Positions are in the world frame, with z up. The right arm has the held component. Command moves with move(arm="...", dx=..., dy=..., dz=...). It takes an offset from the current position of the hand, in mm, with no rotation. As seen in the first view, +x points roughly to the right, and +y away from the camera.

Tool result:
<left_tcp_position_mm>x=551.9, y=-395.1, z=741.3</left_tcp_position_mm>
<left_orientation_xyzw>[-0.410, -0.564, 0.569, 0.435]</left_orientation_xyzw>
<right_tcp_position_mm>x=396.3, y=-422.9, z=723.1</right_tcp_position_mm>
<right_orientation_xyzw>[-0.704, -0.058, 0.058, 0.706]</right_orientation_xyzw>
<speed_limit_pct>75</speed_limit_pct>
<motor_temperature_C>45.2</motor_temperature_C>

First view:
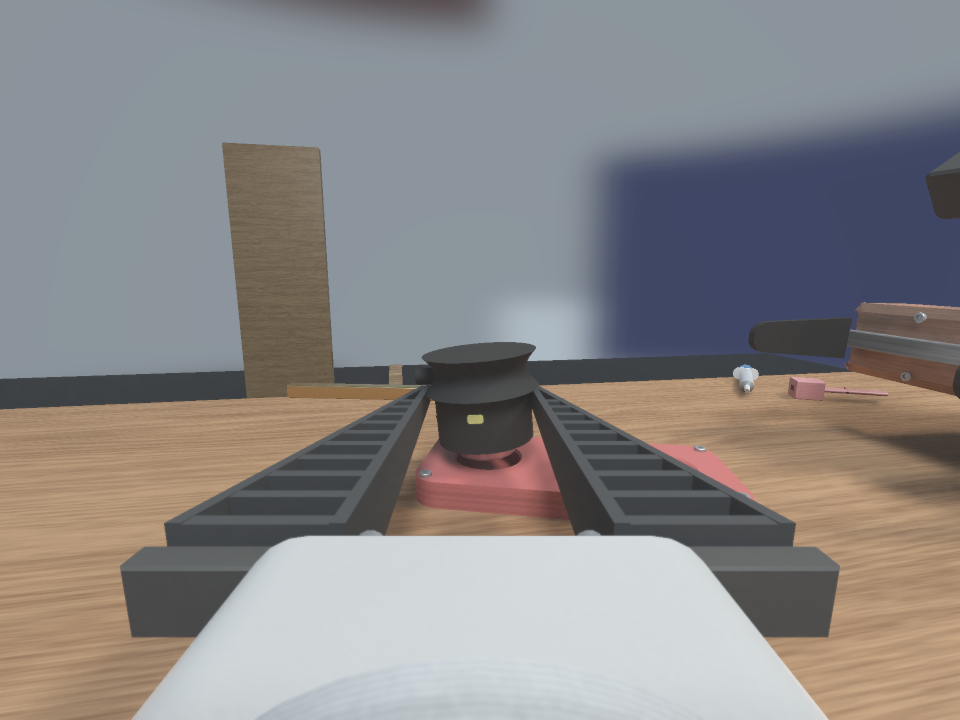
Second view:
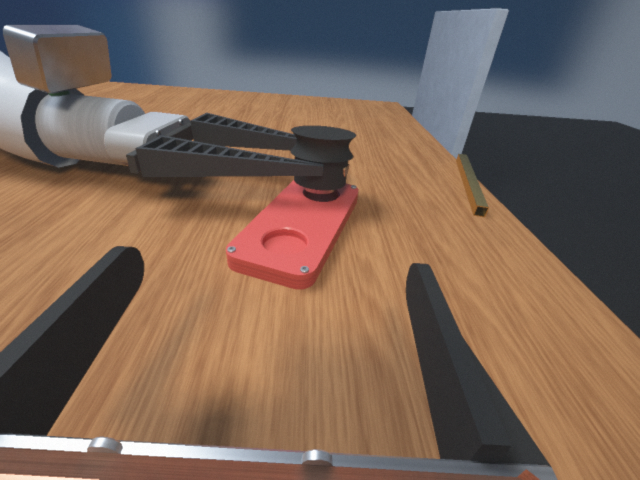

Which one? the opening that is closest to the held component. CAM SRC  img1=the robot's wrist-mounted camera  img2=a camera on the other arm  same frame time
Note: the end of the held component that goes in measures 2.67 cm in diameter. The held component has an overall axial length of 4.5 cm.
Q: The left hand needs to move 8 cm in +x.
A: move(arm="left", dx=80.0, dy=0.0, dz=0.0)
